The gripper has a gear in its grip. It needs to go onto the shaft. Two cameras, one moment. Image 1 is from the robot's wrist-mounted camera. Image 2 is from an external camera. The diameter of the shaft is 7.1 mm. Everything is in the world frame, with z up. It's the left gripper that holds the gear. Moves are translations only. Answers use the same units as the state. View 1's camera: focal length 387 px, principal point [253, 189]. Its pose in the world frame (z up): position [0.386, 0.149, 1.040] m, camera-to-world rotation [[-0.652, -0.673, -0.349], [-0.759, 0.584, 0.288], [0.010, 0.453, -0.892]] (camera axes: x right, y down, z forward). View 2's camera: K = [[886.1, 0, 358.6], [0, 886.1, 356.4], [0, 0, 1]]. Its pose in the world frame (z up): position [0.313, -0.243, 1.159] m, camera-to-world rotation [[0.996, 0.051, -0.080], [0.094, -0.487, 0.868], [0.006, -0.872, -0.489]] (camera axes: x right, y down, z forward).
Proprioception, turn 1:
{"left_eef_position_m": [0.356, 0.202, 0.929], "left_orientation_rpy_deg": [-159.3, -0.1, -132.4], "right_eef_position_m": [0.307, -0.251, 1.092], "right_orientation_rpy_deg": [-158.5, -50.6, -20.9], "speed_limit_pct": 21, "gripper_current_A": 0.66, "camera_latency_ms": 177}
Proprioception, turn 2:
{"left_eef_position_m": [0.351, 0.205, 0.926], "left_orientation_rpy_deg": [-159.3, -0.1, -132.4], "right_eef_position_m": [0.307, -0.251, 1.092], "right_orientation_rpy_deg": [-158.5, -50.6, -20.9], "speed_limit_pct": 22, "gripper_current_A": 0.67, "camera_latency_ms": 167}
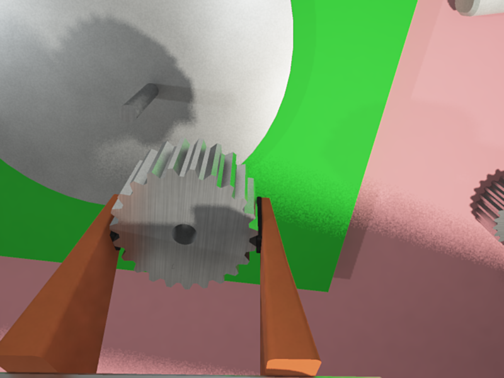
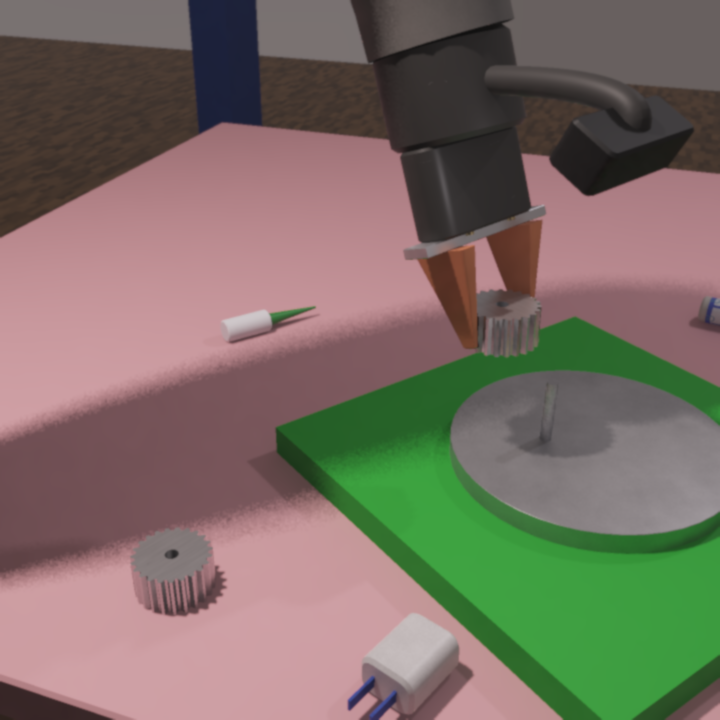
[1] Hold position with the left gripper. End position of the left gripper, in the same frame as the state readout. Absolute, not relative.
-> [0.351, 0.205, 0.926]

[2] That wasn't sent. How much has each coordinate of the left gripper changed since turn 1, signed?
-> [-0.005, 0.003, -0.003]

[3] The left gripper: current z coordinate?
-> 0.926 m

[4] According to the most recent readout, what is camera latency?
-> 167 ms
